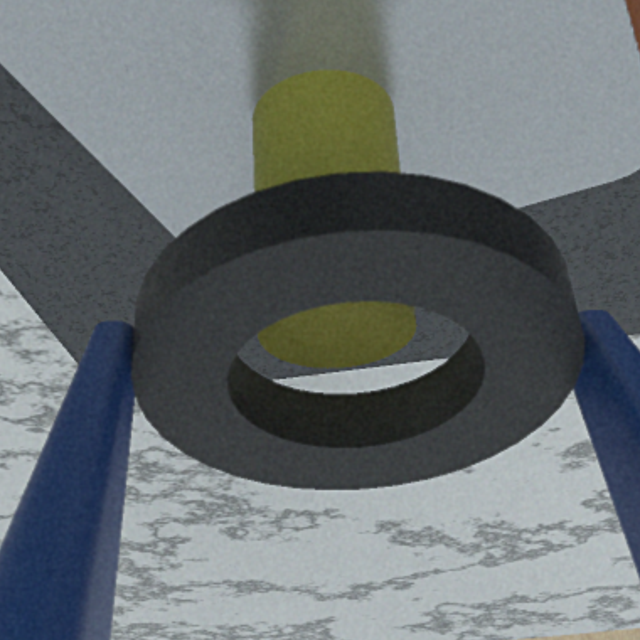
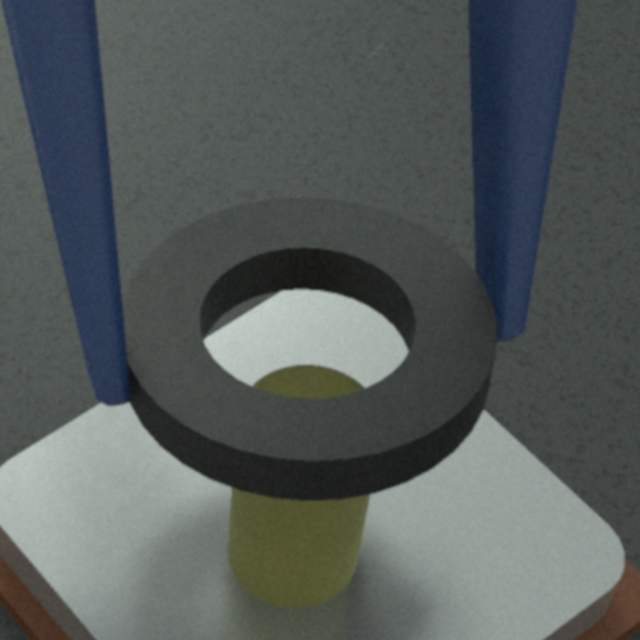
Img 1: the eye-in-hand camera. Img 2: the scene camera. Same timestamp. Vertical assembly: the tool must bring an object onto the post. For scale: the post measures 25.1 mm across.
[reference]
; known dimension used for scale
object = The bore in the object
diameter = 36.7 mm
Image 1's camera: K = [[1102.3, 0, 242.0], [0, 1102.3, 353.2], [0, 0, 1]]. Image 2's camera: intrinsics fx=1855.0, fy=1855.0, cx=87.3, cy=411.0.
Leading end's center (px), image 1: (350, 324)
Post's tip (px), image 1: (336, 331)
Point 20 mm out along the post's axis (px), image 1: (344, 448)
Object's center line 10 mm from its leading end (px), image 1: (355, 380)
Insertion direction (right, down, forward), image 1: [-0.02, -0.88, 0.47]
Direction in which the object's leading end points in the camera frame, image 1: [-0.01, -0.81, 0.59]
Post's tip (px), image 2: (309, 422)
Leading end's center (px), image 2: (304, 362)
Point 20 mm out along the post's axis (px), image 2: (319, 352)
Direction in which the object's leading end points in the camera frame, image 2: [0.04, 0.68, 0.73]
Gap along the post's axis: 4.3 mm
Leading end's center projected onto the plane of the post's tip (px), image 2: (302, 376)
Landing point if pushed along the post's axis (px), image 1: (348, 299)
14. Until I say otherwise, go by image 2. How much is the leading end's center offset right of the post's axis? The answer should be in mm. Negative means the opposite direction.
-2.3
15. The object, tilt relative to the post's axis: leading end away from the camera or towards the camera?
Towards
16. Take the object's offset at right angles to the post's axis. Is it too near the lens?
No
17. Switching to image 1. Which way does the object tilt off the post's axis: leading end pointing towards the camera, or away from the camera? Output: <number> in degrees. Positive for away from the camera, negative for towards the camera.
8
